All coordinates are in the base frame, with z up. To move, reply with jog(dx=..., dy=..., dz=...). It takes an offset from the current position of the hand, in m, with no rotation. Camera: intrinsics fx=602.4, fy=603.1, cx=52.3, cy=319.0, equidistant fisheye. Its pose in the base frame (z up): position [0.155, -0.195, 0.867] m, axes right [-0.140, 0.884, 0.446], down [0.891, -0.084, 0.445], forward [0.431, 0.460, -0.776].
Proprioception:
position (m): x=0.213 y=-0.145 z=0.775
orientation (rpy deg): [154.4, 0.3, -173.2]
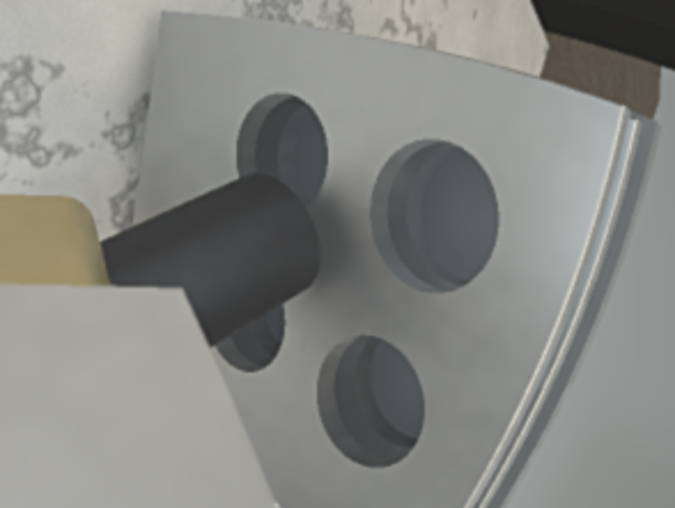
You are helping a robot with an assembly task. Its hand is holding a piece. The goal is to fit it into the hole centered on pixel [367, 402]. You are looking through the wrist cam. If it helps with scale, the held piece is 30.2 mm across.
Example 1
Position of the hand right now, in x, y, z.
x=0.213 y=-0.145 z=0.775
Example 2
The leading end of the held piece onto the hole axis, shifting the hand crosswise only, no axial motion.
jog(dx=0.026, dy=0.001, dz=0.035)
